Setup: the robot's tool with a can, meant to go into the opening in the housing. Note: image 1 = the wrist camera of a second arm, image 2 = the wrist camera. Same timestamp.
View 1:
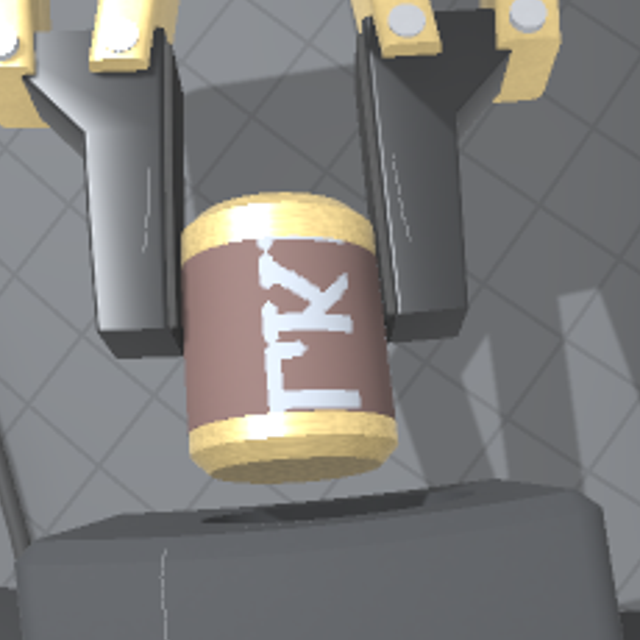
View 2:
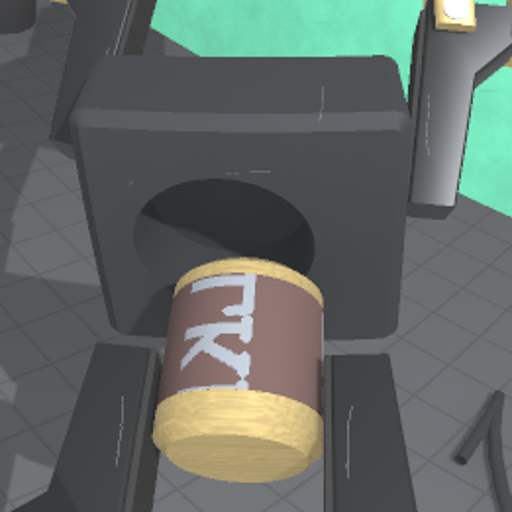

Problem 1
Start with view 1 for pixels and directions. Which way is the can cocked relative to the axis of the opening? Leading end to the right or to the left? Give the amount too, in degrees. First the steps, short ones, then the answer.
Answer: Leading end at (296, 471)
20 mm back along its center line: (281, 300)
If it were straight, that would be at (276, 294)
The difference has a component of 4.2 px to the right
At about 8.88 px/mm, that's 4.2 / 8.88 = 0.5 mm
Its back end leans asin(0.5 / 20) = 1° that way, so its leading end points to the left
=> left, 1°

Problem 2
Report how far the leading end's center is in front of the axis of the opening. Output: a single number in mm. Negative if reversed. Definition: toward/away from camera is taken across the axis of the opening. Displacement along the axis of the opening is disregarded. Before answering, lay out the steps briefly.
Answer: View 1: leading end at (296, 471), opening at (338, 508)
View 2: leading end at (249, 291), opening at (223, 247)
Let g be the gap along the axis, d the offset away from view 1's camera, and s the offset to the right in view 1
s ≈ -3.9 mm
In view 1 it looks 4.6 mm out along the axis: 1.0 g + 0.06 d = 4.6
In view 2 it looks 6.6 mm out along the axis: 0.68 g + 0.72 d + 0.11 s = 6.6
Solving: g = 4.3 mm, d = 5.7 mm
=> -5.7

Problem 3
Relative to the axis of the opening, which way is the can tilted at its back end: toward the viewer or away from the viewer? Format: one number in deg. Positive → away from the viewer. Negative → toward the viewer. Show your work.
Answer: If it were straight, the can would be seen about 89° from end-on
It's seen about 99° from end-on
Its back end leans 99 - 89 = 10° away from the viewer, so its leading end points toward the viewer
=> +10

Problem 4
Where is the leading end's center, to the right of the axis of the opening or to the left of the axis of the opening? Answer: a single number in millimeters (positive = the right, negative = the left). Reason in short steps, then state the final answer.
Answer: Leading end at (296, 471), opening at (338, 508)
Gap along the axis ≈ 4.3 mm
Pushed straight in, it lands at (301, 509)
Its miss has a component of 37.3 px to the left
Scale that way ≈ 9.56 px/mm
Offset = 37.3 / 9.56 = 3.9 mm
=> -3.9

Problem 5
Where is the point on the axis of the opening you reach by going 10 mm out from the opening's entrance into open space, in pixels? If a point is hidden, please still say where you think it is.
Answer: (326, 415)

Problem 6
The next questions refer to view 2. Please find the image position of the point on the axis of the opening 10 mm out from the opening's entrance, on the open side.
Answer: (218, 291)

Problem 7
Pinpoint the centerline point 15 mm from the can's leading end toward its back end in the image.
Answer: (243, 371)

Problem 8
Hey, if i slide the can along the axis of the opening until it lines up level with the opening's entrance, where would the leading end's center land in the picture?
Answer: (250, 272)
